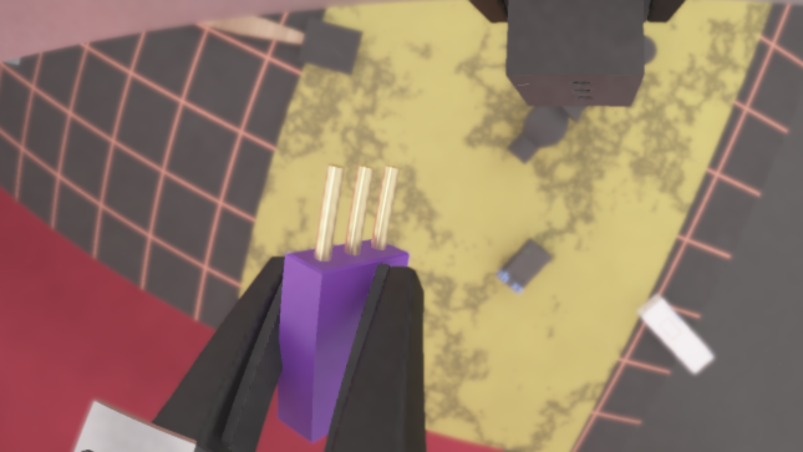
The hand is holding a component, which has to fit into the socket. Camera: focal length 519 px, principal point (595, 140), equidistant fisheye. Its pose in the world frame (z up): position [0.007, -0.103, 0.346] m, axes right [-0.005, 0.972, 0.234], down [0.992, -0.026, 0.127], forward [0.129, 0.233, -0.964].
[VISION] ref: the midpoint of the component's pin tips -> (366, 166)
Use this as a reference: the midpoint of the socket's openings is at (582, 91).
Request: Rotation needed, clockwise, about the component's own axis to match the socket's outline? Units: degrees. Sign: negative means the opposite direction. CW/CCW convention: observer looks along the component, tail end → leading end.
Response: +15

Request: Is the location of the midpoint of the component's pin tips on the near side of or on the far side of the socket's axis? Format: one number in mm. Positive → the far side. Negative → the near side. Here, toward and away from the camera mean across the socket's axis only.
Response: -11.8

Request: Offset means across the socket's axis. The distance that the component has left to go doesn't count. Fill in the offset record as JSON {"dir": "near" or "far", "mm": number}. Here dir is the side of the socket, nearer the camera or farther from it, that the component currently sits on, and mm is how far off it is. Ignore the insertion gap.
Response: {"dir": "near", "mm": 11.8}

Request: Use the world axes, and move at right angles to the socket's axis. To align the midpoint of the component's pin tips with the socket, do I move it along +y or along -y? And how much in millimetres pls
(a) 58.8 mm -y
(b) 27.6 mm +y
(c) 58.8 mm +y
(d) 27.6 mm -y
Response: b

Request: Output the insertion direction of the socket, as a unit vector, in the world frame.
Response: [-0.97, 0.05, -0.23]

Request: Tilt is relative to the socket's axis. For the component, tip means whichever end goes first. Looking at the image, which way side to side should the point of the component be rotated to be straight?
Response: Left

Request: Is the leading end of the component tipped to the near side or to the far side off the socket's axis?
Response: Near side

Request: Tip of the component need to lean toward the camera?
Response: No

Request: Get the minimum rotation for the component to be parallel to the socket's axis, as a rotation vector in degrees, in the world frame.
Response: [-3, -10, 11]

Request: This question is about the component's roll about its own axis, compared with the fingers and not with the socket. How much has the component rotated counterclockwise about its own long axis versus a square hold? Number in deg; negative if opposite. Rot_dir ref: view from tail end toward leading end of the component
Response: +16

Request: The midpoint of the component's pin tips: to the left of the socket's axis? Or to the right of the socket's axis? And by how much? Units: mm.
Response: 27.5 mm left

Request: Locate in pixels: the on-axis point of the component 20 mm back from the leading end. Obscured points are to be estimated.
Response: (343, 323)

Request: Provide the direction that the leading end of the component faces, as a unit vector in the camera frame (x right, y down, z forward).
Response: [0.23, -0.97, -0.01]

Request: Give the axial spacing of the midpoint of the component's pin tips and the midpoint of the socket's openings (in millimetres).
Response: 12.0

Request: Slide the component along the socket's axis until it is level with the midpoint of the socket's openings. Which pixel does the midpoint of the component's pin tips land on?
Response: (372, 64)
